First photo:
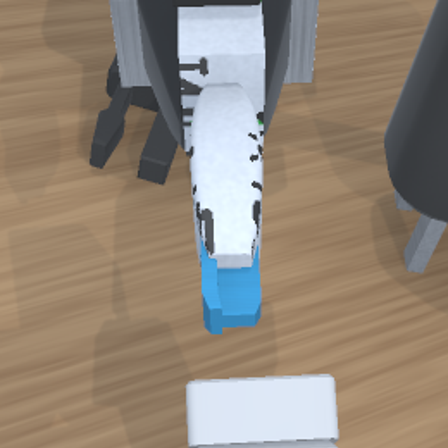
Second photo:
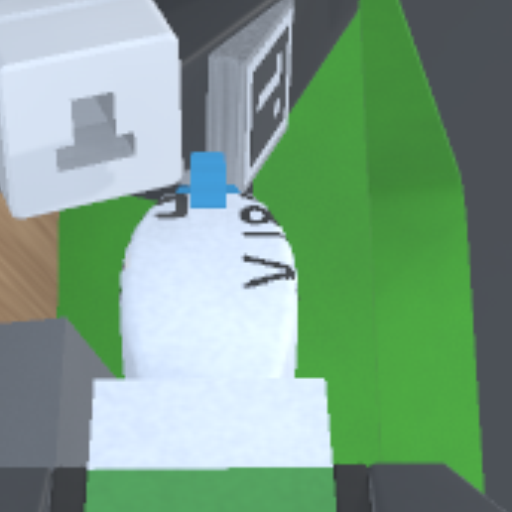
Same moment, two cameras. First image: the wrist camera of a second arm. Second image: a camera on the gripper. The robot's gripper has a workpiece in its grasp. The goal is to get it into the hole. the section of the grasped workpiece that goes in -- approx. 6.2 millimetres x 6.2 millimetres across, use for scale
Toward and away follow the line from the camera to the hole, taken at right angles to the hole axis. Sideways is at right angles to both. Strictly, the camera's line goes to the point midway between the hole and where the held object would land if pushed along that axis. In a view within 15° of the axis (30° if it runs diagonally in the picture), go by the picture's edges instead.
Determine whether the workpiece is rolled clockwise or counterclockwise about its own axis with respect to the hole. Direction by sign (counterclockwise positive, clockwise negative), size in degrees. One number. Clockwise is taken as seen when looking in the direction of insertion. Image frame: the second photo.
-1
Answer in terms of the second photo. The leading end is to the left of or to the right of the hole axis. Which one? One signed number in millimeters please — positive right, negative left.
6.5
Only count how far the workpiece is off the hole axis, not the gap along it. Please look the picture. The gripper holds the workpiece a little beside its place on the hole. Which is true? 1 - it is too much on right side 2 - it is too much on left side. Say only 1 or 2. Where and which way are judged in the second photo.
1
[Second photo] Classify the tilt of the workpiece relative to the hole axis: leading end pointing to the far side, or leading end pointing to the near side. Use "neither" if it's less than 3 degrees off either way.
far side
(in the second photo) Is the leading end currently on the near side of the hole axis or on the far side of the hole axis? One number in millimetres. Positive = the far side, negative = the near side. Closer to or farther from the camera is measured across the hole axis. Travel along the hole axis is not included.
5.4
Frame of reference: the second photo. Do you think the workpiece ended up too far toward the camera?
No
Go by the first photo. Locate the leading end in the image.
(232, 321)
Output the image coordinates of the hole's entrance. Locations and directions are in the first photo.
(257, 390)
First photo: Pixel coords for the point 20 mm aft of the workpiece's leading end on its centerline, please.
(226, 177)
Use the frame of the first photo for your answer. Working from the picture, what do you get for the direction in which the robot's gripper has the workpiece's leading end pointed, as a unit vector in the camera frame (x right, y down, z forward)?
[0.05, 0.88, -0.48]
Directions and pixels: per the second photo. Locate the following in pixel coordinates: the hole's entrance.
(94, 130)
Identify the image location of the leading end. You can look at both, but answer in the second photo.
(207, 174)
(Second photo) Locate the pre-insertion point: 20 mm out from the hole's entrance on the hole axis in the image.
(170, 270)
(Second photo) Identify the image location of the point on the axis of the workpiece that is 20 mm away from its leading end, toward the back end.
(209, 327)
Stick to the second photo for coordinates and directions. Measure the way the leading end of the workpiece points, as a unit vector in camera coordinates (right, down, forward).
[-0.02, -0.62, 0.78]
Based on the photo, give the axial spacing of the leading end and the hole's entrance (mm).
6.0
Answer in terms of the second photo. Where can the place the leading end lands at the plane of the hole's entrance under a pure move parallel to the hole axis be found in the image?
(184, 136)
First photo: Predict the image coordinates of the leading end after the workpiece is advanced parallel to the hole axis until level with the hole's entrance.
(235, 377)
